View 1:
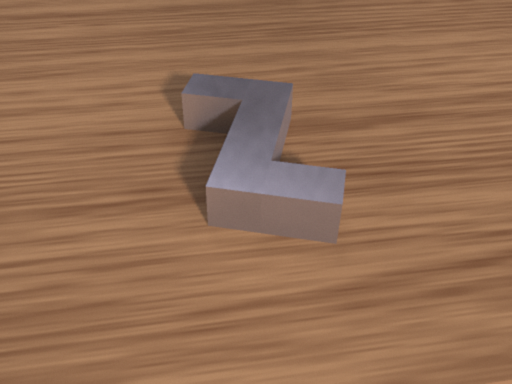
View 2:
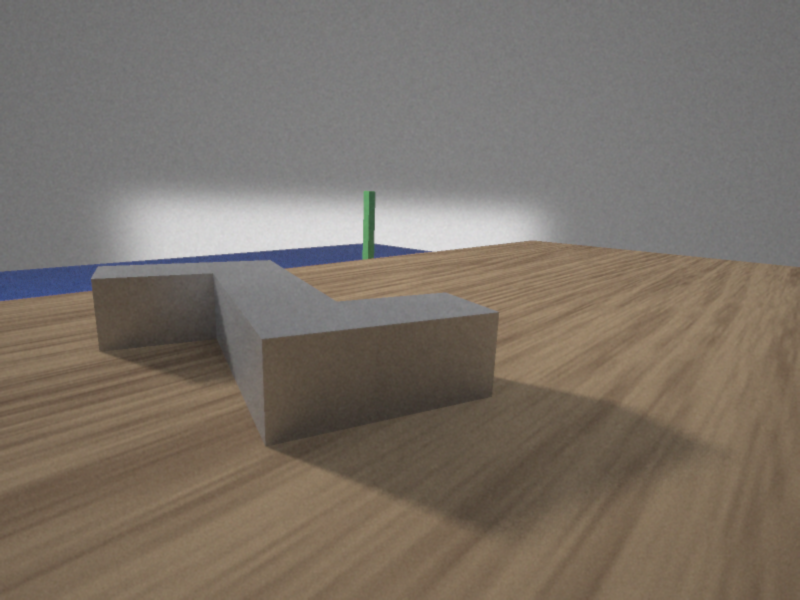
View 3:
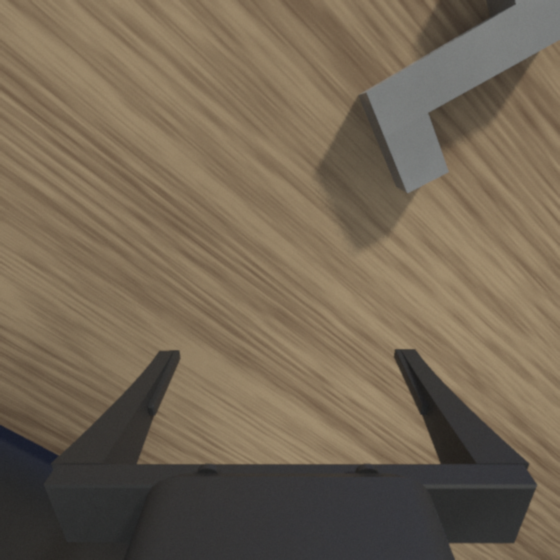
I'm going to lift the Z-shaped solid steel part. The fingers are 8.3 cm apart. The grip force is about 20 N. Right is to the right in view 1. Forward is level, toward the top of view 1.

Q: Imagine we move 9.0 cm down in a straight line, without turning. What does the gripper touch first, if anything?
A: Nothing
